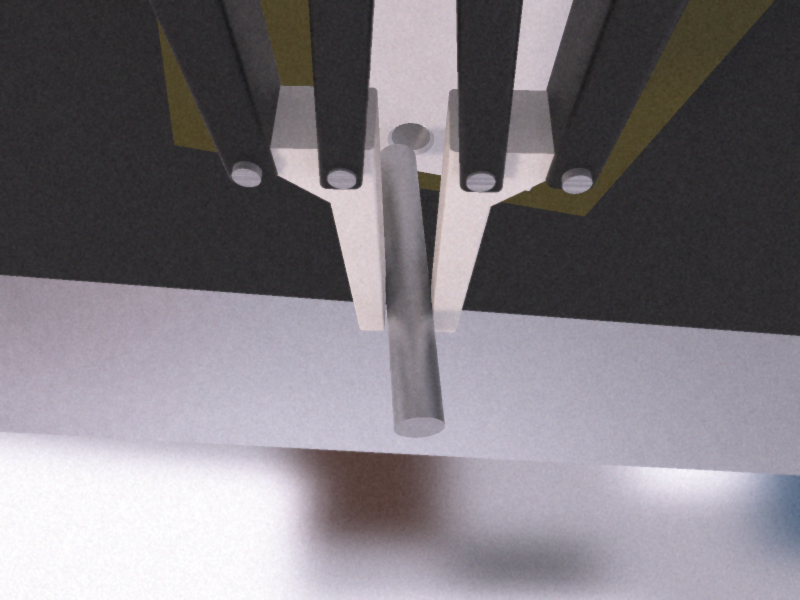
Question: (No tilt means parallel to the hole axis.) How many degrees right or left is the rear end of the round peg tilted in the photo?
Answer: 5° right.
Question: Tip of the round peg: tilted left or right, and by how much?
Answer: Left by 5°
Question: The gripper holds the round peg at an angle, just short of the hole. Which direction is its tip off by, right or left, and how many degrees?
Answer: Left, 5 degrees
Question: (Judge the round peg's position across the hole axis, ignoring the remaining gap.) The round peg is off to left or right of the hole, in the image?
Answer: Left
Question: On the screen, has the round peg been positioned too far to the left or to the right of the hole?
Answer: It has been positioned too far to the left.
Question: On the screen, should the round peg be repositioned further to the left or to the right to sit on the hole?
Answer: It should be repositioned further to the right.
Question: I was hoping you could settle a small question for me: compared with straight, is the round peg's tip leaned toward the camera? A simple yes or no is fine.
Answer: No
